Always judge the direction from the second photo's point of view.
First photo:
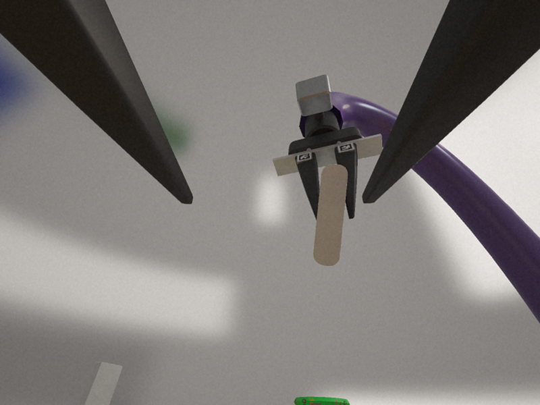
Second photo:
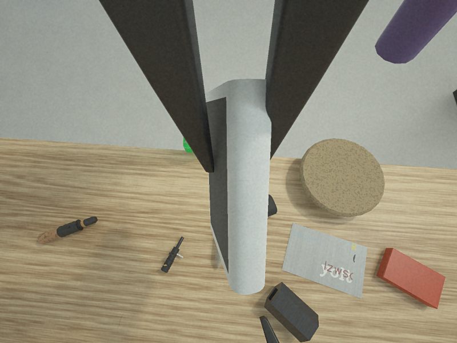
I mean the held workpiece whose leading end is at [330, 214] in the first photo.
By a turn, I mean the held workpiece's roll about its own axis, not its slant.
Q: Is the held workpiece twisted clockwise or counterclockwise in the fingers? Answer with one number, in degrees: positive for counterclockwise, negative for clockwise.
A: 16
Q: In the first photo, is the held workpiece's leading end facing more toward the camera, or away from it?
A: toward
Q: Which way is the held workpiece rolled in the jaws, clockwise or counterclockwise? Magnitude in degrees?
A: counterclockwise, 16 degrees
